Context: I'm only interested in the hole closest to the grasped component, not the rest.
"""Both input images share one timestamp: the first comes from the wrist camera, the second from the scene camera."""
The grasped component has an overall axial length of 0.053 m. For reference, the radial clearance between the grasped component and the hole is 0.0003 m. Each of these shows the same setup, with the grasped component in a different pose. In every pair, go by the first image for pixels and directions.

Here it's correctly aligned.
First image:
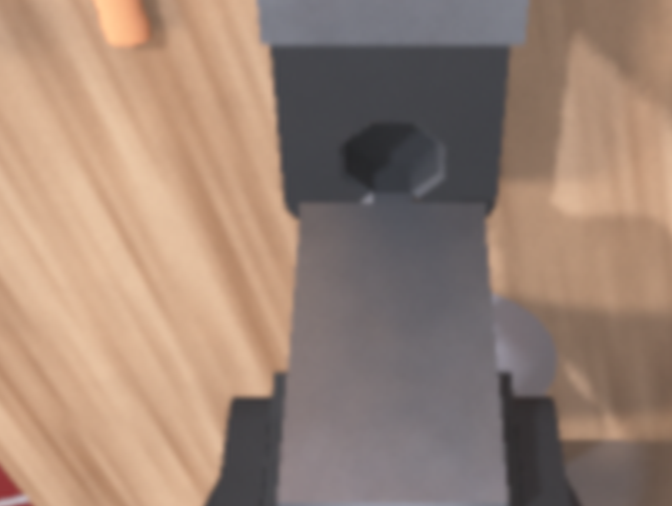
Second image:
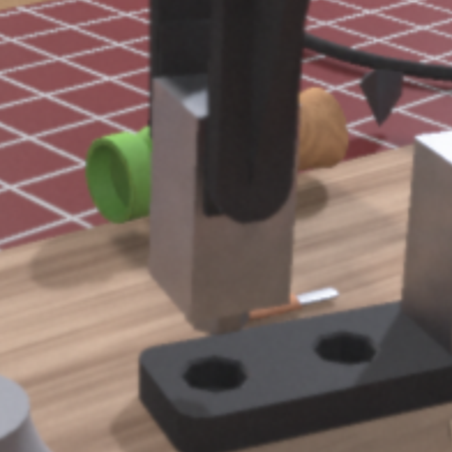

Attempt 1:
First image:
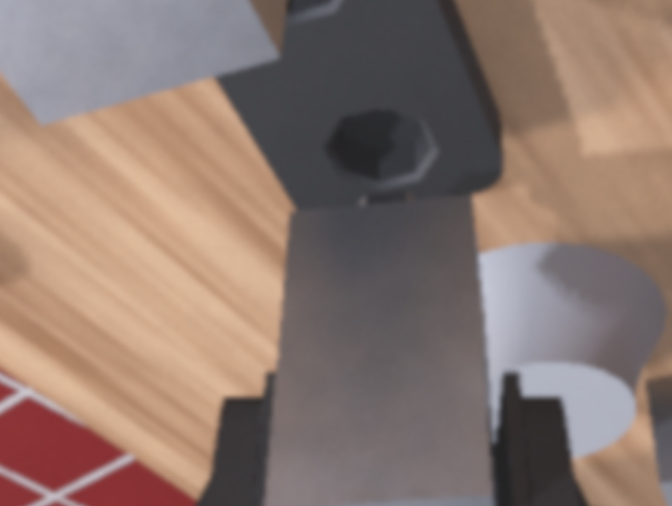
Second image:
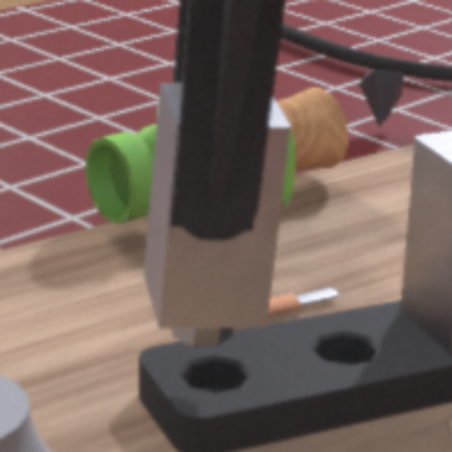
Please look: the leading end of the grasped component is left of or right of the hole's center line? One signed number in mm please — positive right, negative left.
+1.8
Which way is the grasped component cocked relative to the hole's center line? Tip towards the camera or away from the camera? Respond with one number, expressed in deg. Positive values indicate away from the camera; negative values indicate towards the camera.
+3
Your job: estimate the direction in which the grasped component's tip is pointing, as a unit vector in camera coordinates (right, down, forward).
[0.00, -0.72, 0.69]
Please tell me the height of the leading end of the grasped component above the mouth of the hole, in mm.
11.4 mm

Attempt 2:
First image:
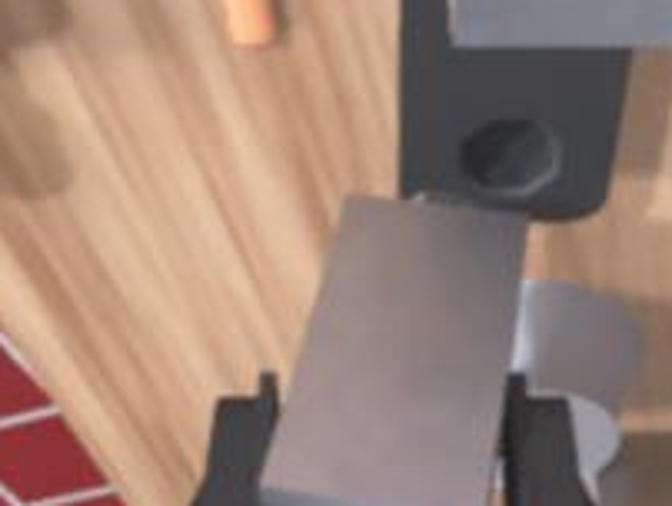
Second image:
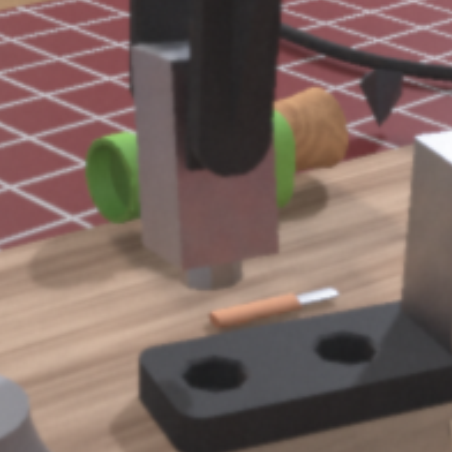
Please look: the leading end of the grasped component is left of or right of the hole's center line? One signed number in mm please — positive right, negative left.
-10.1
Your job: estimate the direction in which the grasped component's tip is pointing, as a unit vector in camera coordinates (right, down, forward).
[0.18, -0.72, 0.67]
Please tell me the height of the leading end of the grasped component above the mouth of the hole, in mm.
17.3 mm

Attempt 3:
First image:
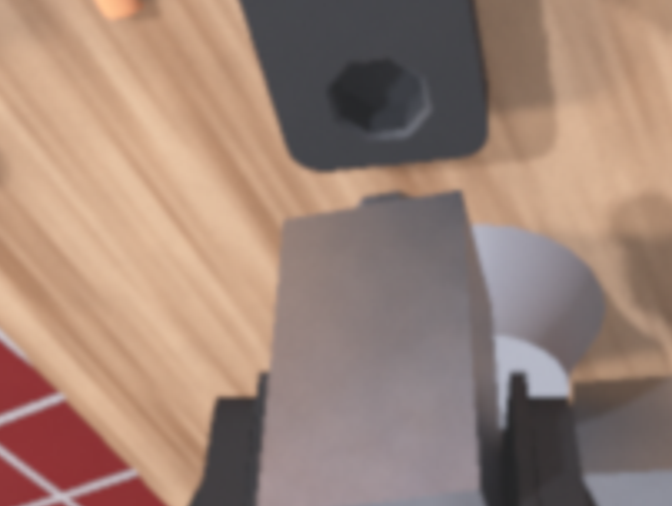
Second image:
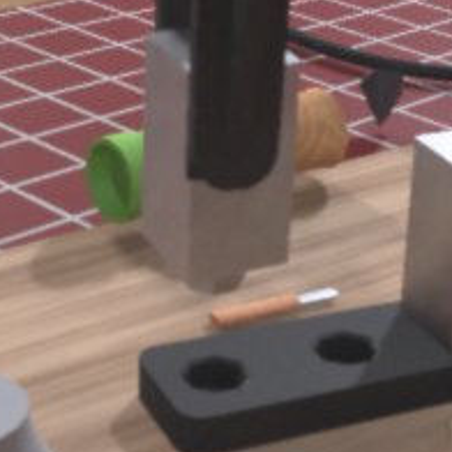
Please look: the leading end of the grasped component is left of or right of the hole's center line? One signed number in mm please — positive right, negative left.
+3.7
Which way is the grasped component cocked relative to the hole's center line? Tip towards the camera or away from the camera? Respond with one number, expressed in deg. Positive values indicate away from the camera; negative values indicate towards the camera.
0
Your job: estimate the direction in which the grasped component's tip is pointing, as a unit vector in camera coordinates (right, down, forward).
[0.00, -0.72, 0.69]
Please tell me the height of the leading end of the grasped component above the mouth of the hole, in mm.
25.2 mm

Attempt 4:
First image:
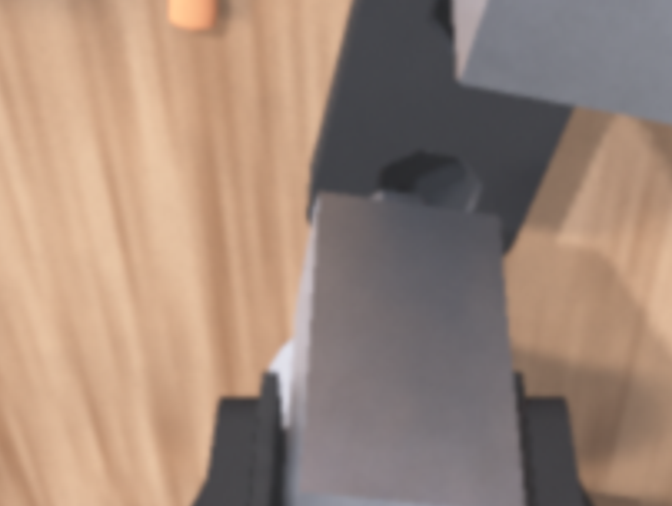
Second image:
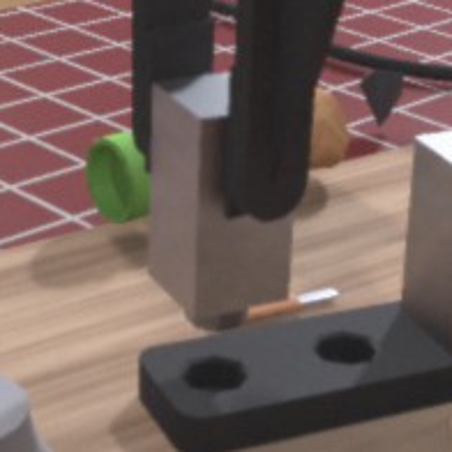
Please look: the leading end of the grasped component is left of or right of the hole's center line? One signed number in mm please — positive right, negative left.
-4.9
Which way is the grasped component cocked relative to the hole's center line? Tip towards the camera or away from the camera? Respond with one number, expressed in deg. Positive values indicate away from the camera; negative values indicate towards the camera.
0
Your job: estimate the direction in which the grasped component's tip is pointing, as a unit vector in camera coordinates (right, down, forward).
[0.00, -0.72, 0.69]
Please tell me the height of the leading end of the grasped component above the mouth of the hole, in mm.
10.7 mm
